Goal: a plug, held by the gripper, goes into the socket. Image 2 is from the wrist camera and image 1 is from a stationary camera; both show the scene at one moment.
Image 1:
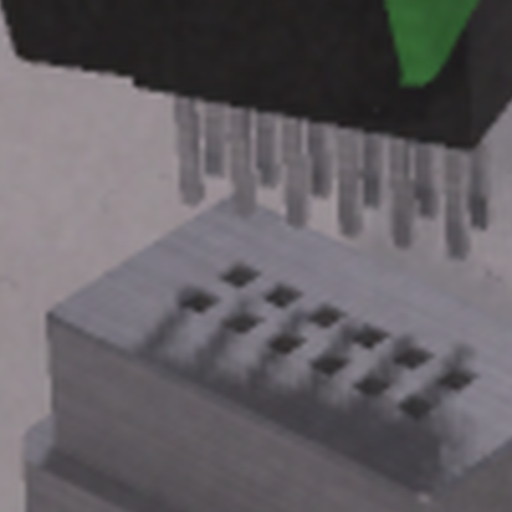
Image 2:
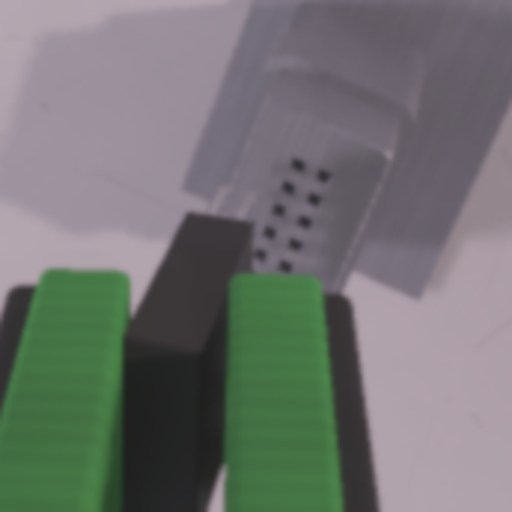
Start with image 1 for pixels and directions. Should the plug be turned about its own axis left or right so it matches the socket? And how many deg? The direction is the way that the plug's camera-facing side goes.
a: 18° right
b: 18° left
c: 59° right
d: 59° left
b

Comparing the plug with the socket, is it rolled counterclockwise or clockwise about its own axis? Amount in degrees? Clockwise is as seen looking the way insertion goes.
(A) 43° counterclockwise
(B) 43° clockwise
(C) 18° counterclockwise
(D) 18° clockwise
C

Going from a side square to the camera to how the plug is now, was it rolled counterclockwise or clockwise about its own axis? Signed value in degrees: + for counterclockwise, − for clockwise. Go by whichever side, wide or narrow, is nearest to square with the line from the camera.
-26

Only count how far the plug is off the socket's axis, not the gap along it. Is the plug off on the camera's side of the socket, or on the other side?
the other side
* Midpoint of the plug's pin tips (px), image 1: (336, 212)
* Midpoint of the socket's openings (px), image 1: (326, 338)
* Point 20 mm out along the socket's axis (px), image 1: (313, 54)
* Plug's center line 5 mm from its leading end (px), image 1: (332, 142)
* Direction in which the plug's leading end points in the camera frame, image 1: [0.03, 0.89, 0.46]
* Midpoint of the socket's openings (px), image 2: (286, 228)
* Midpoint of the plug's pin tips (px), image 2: (236, 256)
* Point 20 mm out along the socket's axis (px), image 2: (252, 327)
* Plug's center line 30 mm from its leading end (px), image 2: (163, 434)
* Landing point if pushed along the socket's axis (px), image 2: (246, 232)
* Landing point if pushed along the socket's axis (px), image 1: (340, 287)
